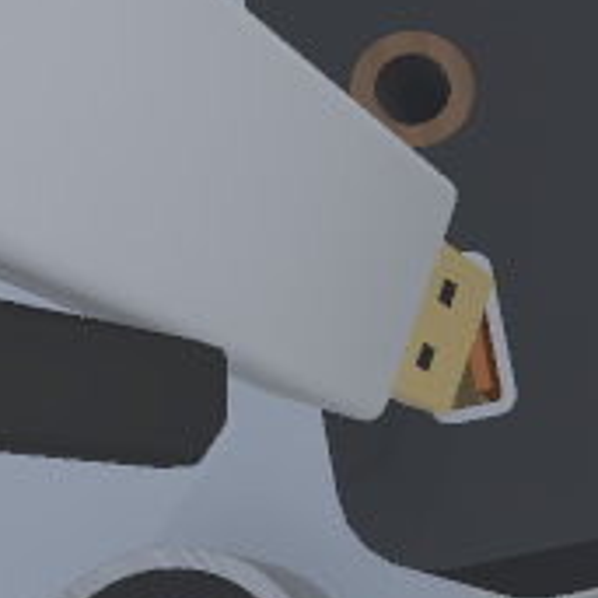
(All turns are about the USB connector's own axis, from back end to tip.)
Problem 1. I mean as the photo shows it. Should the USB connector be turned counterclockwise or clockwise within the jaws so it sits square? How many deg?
Counterclockwise, 16°
